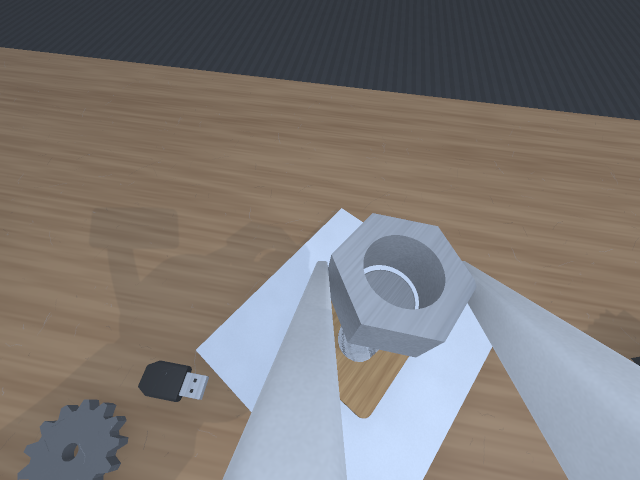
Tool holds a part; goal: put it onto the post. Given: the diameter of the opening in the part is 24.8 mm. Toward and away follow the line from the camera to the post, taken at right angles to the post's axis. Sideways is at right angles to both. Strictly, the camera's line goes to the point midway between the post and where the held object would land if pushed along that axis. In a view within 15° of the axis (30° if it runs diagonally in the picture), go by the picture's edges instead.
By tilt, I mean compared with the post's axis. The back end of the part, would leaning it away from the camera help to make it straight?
No
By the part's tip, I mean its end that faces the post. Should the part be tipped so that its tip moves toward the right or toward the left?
Its tip should move toward the right.
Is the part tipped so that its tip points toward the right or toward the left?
Its tip points toward the left.
